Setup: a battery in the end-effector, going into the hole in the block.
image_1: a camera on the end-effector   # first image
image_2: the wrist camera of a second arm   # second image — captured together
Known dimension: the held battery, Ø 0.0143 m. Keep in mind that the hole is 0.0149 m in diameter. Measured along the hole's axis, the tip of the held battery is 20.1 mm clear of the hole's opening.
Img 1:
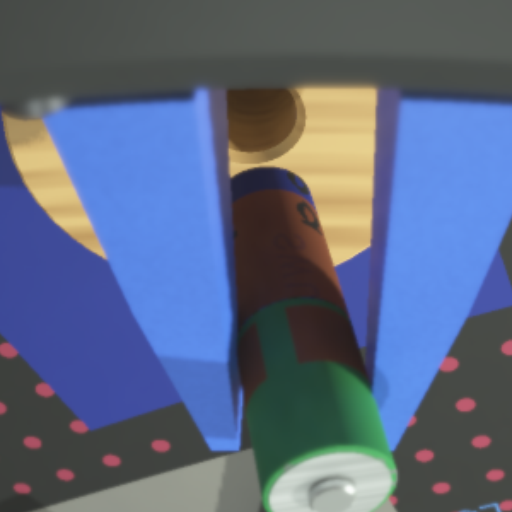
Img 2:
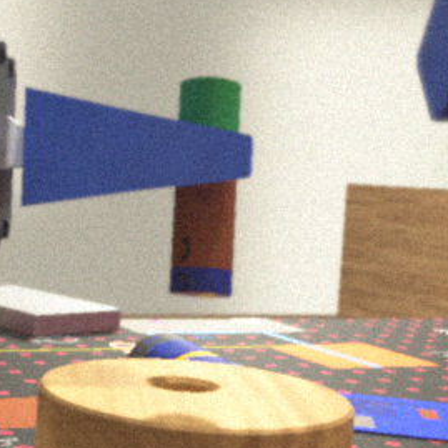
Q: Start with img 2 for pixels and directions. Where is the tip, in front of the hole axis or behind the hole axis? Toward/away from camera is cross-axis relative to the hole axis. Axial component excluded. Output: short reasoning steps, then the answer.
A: Img 2: tip at [200, 295], hole at [183, 383]
Img 1: tip at [261, 206], hole at [248, 117]
Let g be the gap along the axis, d the offset away from img 2's camera, and s the offset to the right in img 2
s ≈ 2.6 mm
In img 2 it looks 20.3 mm out along the axis: 0.98 g + 0.2 d = 20.3
In img 1 it looks 3.0 mm across the axis (right is positive): 1.0 d = 3.0
Solving: g = 20.1 mm, d = 3.0 mm
So: Behind
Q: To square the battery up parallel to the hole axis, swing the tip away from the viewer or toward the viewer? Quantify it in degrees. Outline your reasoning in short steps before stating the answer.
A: If it were straight, the battery would be seen about 83° from end-on
It's seen about 93° from end-on
Its back end leans 93 - 83 = 10° away from the viewer, so its tip points toward the viewer
So: Away, 10 degrees
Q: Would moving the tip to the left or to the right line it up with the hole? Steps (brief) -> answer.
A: Tip at [200, 295], hole at [183, 383]
Gap along the axis ≈ 20.1 mm
Pushed straight in, it lands at [194, 382]
Its miss has a component of 11.3 px to the right
Scale that way ≈ 4.4 px/mm
Offset = 11.3 / 4.4 = 2.6 mm
So: Left
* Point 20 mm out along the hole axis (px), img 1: [241, 189]
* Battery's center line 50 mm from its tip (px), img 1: [330, 492]
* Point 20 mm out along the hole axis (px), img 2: [188, 296]
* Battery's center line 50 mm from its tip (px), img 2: [210, 83]
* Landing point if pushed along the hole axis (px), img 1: [266, 133]
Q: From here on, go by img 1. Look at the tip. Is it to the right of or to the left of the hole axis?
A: Right
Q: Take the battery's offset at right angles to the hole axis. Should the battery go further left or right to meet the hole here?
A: left
